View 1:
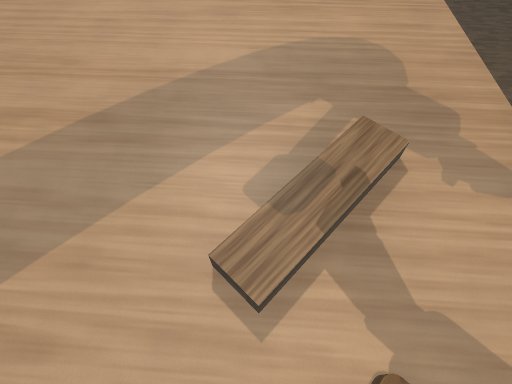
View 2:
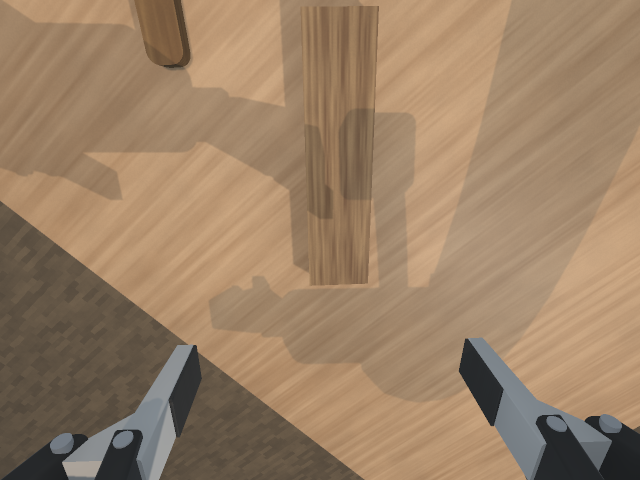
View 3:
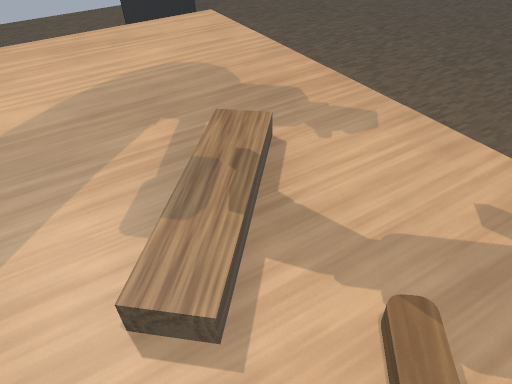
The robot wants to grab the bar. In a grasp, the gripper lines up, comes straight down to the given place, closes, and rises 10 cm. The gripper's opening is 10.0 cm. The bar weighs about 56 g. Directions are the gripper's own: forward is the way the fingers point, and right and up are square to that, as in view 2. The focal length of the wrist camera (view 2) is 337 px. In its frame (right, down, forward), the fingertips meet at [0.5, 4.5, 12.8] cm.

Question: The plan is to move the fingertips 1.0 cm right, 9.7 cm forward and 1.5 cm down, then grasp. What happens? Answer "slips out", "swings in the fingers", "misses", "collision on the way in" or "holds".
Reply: holds

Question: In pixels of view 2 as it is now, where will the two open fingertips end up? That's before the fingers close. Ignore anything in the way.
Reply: [260, 276] and [410, 274]
